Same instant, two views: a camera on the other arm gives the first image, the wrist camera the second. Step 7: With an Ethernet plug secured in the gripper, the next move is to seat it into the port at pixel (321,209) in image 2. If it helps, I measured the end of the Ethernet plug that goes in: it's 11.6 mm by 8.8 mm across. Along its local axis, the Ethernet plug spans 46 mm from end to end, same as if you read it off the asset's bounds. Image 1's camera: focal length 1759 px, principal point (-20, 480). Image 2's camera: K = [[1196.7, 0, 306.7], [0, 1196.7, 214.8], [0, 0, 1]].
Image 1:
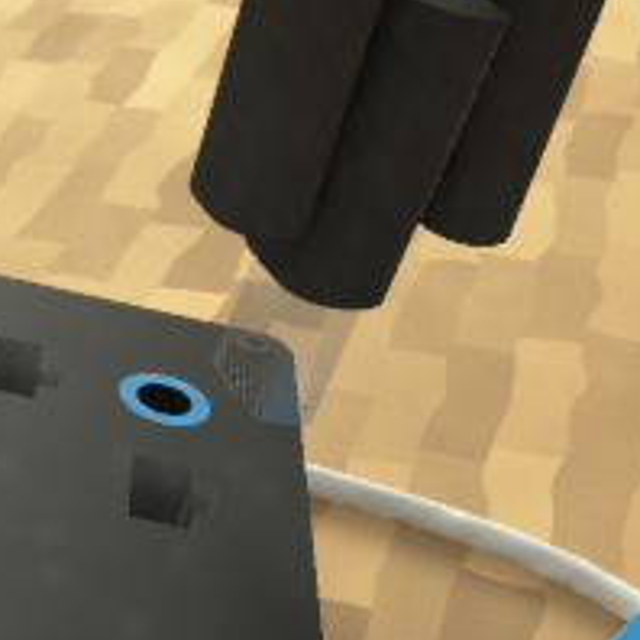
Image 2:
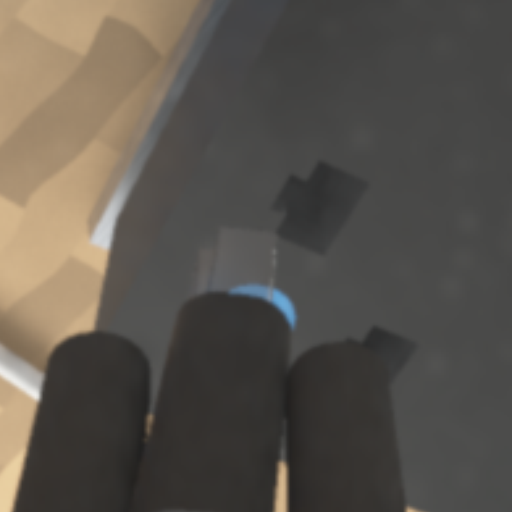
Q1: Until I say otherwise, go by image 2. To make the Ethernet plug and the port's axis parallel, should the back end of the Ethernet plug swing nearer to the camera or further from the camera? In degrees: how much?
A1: 0 degrees
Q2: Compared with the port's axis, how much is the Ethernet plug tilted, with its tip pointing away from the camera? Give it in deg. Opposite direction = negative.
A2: 0
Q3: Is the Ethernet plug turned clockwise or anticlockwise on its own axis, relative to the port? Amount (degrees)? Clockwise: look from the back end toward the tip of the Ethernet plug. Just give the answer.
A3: Anticlockwise, 23 degrees
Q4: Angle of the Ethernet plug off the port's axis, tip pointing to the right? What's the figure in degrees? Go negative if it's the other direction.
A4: +5
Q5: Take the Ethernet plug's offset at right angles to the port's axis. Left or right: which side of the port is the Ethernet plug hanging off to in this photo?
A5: left
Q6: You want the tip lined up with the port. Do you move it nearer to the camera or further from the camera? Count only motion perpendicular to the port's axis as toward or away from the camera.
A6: Nearer
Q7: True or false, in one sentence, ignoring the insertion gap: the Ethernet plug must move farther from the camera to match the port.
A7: False, it must not move farther from the camera.
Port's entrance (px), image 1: (162, 490)
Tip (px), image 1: (259, 394)
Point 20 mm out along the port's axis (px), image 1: (212, 331)
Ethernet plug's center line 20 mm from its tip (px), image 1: (329, 228)
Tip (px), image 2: (246, 269)
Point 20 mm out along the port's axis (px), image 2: (328, 306)
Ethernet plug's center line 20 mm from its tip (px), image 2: (227, 381)
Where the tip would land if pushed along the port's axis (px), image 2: (247, 218)
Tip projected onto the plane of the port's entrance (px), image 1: (231, 478)
